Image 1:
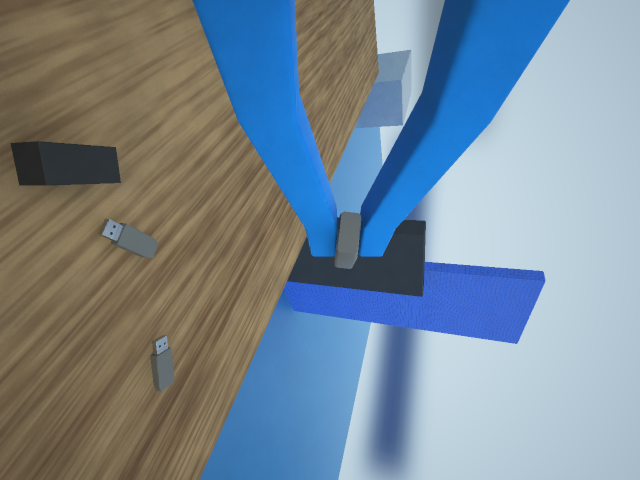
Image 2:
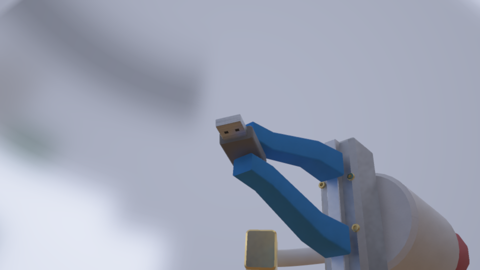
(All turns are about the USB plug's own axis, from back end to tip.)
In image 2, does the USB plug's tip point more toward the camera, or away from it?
toward
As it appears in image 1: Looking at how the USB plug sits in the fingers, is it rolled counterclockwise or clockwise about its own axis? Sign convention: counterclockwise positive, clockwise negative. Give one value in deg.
-7
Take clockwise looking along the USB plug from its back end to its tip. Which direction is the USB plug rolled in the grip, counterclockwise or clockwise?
clockwise
